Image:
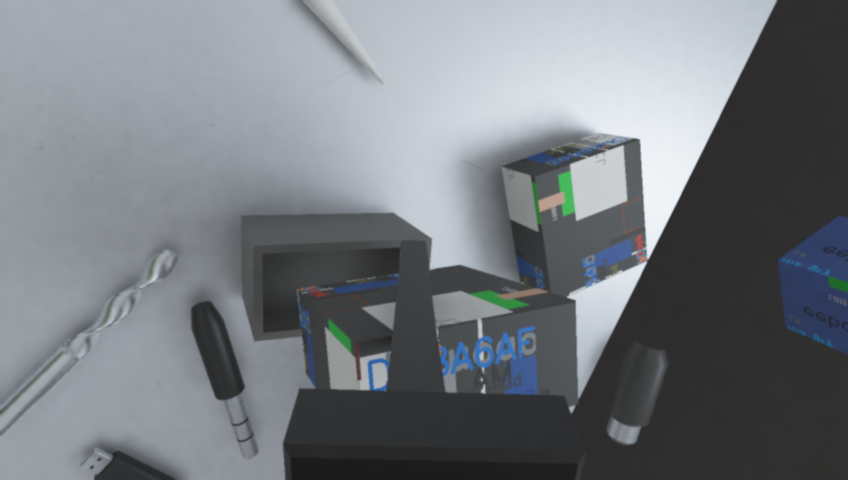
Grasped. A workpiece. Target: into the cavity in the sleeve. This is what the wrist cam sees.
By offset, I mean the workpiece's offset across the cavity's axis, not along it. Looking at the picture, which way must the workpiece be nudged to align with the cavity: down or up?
Up
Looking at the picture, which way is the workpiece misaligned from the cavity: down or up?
Down
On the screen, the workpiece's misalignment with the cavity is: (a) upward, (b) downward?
(b) downward
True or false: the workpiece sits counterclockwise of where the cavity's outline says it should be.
True.
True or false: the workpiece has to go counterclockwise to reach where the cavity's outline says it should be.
False.
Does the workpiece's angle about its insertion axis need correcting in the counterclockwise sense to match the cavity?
No.
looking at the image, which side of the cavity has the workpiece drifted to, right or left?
right
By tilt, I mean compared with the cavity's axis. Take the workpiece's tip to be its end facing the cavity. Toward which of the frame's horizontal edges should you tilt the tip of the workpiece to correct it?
Toward the top edge
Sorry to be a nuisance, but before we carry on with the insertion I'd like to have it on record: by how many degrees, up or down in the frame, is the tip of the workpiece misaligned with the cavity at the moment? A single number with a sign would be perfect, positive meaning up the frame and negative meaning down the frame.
-10°
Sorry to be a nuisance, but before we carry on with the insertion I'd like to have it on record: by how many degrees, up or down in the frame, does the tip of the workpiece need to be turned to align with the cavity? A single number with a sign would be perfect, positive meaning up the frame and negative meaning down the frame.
+10°
